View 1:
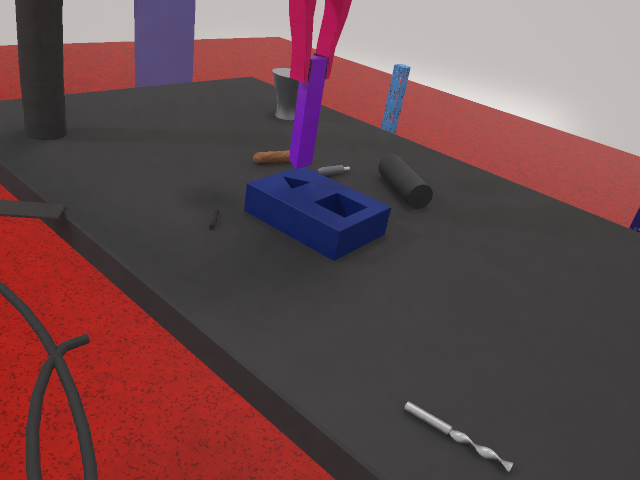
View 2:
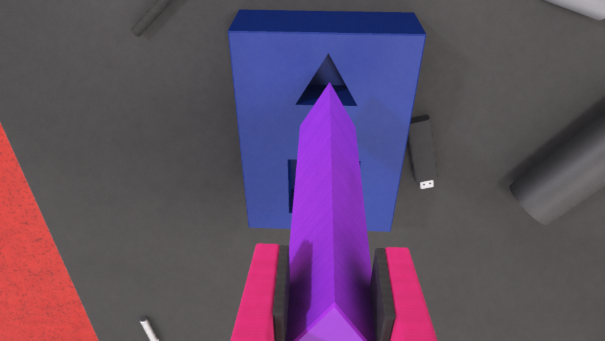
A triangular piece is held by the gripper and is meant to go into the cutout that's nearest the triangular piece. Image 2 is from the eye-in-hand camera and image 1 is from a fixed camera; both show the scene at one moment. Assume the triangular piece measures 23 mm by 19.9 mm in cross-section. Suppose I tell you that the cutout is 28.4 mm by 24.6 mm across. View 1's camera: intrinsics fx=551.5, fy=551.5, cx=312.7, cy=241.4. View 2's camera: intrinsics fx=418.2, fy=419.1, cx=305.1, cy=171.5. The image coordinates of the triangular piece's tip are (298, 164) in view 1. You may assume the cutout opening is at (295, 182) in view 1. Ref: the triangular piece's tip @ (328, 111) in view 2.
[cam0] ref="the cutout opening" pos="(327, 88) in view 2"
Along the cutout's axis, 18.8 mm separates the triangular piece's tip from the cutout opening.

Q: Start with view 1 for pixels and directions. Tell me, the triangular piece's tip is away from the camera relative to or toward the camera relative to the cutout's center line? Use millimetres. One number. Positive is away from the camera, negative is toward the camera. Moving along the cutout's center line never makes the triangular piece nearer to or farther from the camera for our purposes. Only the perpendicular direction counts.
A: -0.2

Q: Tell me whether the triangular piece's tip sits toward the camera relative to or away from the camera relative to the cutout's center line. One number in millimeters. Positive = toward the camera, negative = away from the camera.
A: 0.2

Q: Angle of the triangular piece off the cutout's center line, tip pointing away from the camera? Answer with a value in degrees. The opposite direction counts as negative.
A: 0
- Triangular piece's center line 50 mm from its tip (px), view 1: (306, 114)
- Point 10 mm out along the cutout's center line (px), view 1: (296, 173)
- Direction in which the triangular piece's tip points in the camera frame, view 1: [-0.14, 0.86, 0.49]
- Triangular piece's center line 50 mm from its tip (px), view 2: (329, 190)
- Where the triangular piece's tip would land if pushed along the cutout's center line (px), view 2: (327, 90)
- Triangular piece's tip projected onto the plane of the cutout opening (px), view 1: (296, 182)

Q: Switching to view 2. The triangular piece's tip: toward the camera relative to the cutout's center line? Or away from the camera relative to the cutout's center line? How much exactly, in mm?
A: Away, 1.0 mm
